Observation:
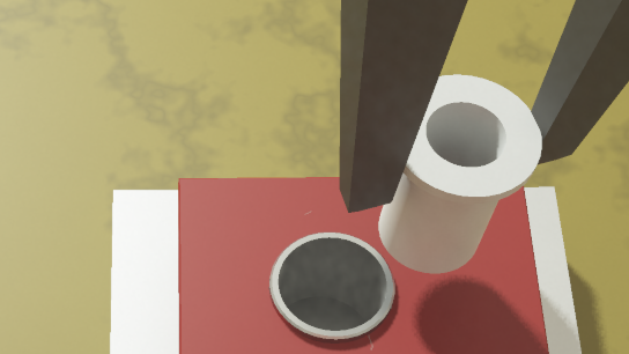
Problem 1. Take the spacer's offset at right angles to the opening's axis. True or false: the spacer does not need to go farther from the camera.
True
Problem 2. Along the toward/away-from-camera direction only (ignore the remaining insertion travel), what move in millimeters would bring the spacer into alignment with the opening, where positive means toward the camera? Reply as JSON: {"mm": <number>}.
{"mm": 9.3}
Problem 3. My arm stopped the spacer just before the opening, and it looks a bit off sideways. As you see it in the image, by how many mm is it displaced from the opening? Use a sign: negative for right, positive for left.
-14.5 mm
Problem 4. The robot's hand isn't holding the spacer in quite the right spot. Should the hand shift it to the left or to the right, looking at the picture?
It should shift it to the left.
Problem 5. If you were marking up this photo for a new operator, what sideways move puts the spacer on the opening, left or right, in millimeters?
Left, 14.5 mm
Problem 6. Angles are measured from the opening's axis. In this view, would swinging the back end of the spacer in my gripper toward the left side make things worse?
No
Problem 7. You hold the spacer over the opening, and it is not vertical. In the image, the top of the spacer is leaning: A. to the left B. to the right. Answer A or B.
B
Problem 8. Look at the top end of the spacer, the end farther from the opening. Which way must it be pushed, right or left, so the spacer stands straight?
Left
